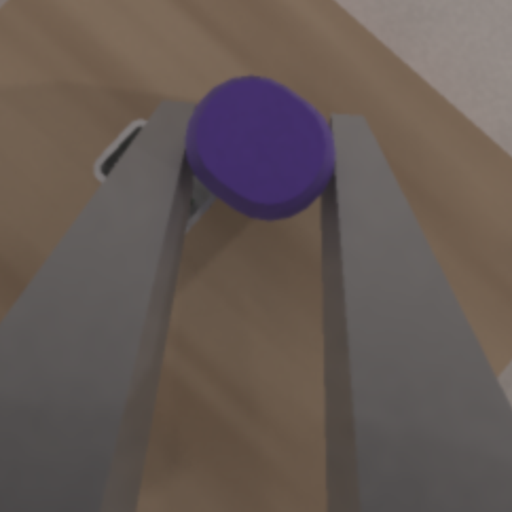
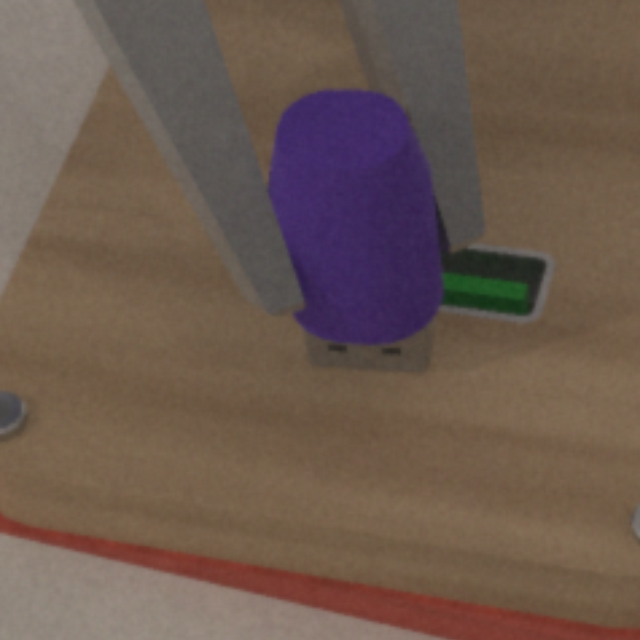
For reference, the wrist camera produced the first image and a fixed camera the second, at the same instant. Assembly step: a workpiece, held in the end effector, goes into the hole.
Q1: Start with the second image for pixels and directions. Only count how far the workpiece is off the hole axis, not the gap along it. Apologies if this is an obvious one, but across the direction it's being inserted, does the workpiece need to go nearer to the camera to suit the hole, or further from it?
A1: further
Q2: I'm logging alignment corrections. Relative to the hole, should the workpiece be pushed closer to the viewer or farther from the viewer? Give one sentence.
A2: It should be pushed farther from the viewer.
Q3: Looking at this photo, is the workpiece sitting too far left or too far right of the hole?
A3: It's sitting too far left.
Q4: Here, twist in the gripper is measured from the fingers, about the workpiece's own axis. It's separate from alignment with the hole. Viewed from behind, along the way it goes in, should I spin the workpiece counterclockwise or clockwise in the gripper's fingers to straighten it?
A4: counterclockwise
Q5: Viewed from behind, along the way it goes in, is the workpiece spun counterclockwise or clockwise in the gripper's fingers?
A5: clockwise
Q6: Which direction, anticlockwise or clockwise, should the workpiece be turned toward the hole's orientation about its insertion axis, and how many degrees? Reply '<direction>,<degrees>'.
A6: clockwise,6
